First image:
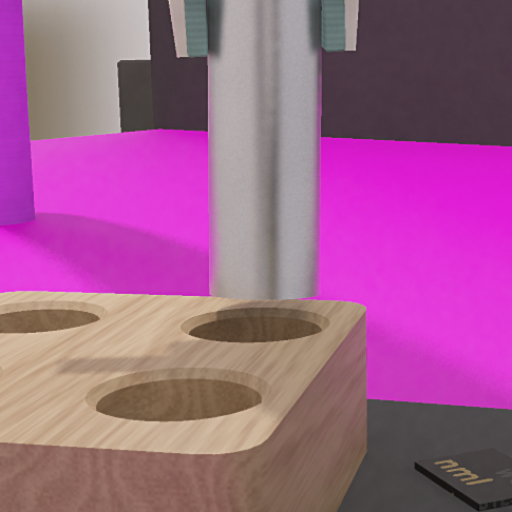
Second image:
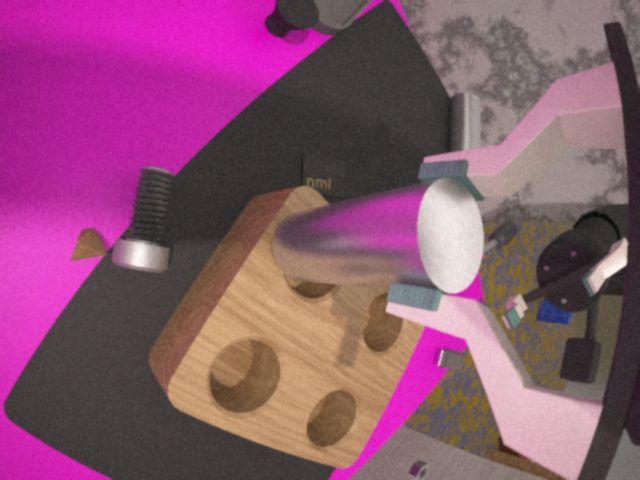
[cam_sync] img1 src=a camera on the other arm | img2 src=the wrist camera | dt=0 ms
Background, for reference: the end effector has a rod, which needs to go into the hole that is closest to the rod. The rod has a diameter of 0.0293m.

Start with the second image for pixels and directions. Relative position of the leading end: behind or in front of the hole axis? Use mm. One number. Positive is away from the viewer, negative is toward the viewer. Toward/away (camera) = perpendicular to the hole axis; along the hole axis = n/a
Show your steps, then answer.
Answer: The second image: leading end at (303, 246), hole at (318, 262)
The first image: leading end at (265, 293), hole at (255, 324)
Let g be the gap along the axis, d the offset away from the second image's camera, and s the offset downward in the second image
s ≈ -6.5 mm
In the second image it looks -6.7 mm out along the axis: 0.61 g + 0.79 d + 0.03 s = -6.7
In the first image it looks 8.0 mm out along the axis: 0.97 g - 0.22 d - 0.07 s = 8.0
Solving: g = 5.0 mm, d = -12.1 mm
So: -12.1
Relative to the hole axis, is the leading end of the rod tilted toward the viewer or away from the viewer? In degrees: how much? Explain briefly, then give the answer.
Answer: If it were straight, the rod would be seen about 35° from end-on
It's seen about 30° from end-on
Its back end leans 35 - 30 = 5° toward the viewer, so its leading end points away from the viewer
So: away, 5 deg
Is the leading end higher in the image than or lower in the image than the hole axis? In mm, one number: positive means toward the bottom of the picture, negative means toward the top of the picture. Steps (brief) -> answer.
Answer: Leading end at (303, 246), hole at (318, 262)
Gap along the axis ≈ 5.0 mm
Pushed straight in, it lands at (297, 245)
Its miss has a component of 14.7 px toward the top of the picture
Scale that way ≈ 2.26 px/mm
Offset = 14.7 / 2.26 = 6.5 mm
So: -6.5
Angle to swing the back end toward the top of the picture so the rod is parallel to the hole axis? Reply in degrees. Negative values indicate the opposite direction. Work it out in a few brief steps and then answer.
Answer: Leading end at (303, 246)
50 mm back along its center line: (386, 240)
If it were straight, that would be at (395, 249)
The difference has a component of 8.7 px toward the top of the picture
At about 3.24 px/mm, that's 8.7 / 3.24 = 2.7 mm
Its back end leans asin(2.7 / 50) = 3° that way, so its leading end points toward the bottom of the picture
So: -3
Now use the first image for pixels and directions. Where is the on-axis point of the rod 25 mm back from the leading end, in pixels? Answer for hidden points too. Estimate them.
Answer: (264, 198)
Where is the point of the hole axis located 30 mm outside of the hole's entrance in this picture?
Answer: (252, 206)
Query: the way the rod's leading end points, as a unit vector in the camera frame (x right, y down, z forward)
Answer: [0.00, 0.99, 0.13]
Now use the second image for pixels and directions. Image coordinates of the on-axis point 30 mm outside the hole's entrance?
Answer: (365, 266)
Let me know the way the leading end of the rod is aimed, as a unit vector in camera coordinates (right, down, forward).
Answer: [-0.54, 0.05, 0.84]
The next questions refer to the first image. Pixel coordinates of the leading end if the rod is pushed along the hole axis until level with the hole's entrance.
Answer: (265, 311)
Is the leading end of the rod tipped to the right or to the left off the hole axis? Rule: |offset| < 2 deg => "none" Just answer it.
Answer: none
